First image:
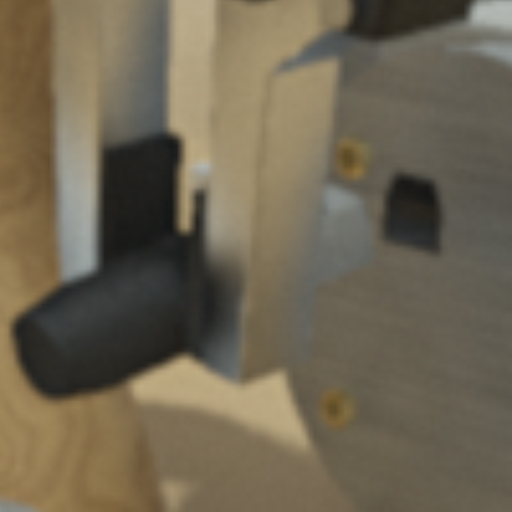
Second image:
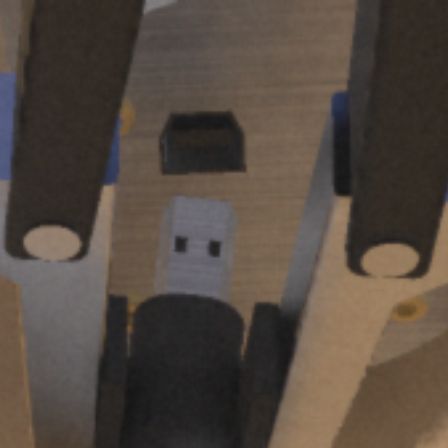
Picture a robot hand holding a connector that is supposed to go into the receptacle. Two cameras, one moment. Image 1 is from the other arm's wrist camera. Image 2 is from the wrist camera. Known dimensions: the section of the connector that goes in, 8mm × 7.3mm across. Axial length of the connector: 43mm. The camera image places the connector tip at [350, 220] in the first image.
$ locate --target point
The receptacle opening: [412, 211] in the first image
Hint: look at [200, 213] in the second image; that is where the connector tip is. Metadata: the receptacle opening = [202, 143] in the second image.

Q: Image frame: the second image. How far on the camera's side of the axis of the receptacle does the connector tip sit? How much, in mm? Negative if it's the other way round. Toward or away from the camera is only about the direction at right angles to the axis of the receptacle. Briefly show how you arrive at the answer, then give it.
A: The second image: tip at [200, 213], receptacle at [202, 143]
The first image: tip at [350, 220], receptacle at [412, 211]
Let g be the gap along the axis, d the offset away from the second image's camera, and s the offset to the right in the second image
s ≈ -0.1 mm
In the second image it looks 7.1 mm out along the axis: 0.69 g + 0.73 d = 7.1
In the first image it looks 0.0 mm across the axis (down is positive): 0.95 d + 0.32 s = 0.0
Solving: g = 10.3 mm, d = 0.0 mm
Final answer: 0.0
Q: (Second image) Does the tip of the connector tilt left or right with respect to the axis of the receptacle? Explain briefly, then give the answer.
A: Tip at [200, 213]
20 mm back along its center line: [181, 389]
If it were straight, that would be at [197, 361]
The difference has a component of 15.8 px left
At about 9.7 px/mm, that's 15.8 / 9.7 = 1.6 mm
Its back end leans asin(1.6 / 20) = 5° that way, so its tip points right
Final answer: Right
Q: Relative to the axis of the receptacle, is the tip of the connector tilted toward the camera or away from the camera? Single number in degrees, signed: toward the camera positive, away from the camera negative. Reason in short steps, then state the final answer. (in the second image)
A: If it were straight, the connector would be seen about 46° from end-on
It's seen about 61° from end-on
Its back end leans 61 - 46 = 15° away from the camera, so its tip points toward the camera
Final answer: 15
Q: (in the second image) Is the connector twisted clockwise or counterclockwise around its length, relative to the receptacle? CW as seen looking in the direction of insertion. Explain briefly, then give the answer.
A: Across its tip, its midline runs from [162, 209] to [237, 218]
Matched to the receptacle, that would run from [162, 212] to [237, 215]
So it's rolled about 8° clockwise
Final answer: Clockwise
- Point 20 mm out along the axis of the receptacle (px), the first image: [288, 228]
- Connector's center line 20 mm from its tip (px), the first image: [211, 281]
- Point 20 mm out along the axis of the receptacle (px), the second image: [199, 283]
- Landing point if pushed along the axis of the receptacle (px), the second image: [201, 143]
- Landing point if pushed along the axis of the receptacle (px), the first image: [411, 212]
